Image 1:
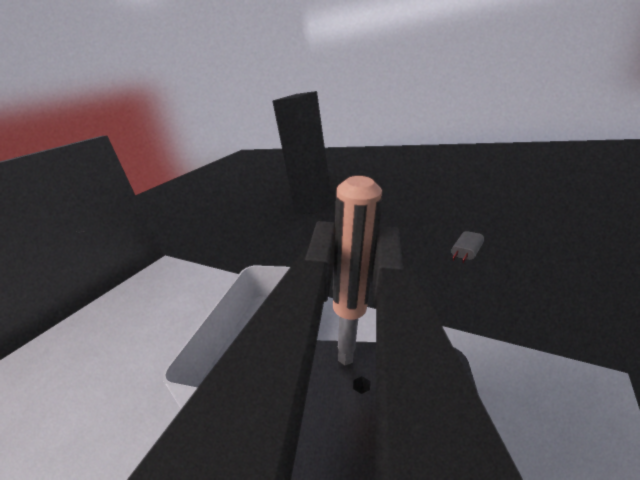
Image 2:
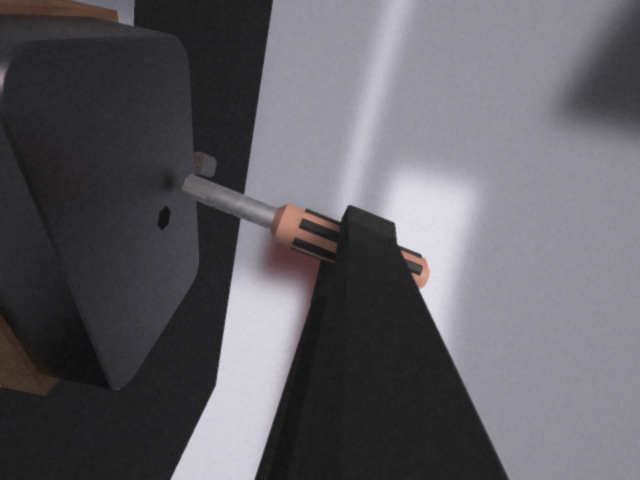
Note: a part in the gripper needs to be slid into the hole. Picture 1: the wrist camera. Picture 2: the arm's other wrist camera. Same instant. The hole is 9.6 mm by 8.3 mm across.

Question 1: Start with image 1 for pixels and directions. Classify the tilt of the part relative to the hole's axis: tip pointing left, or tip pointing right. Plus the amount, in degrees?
8 degrees left

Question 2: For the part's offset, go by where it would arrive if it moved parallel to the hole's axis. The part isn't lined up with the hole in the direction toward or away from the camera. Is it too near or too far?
Too far

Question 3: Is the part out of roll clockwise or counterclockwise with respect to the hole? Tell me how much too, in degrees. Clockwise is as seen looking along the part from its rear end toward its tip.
0 degrees

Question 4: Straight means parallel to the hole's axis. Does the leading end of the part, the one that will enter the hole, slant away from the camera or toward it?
away

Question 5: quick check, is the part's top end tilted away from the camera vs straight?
no
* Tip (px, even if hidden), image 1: (345, 358)
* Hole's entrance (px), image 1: (361, 384)
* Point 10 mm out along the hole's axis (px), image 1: (359, 371)
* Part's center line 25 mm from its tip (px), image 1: (348, 326)
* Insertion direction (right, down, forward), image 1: [0.16, 0.86, 0.48]
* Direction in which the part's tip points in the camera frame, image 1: [0.01, 0.83, 0.56]
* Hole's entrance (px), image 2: (164, 218)
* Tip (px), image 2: (186, 184)
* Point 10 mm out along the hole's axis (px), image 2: (190, 223)
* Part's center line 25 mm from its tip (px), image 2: (247, 208)
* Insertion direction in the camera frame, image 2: [-0.98, -0.21, -0.01]
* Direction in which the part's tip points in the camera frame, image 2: [-0.93, -0.37, -0.05]
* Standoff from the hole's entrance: 2.9 mm
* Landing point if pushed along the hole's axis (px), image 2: (178, 182)
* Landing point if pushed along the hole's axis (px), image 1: (346, 362)
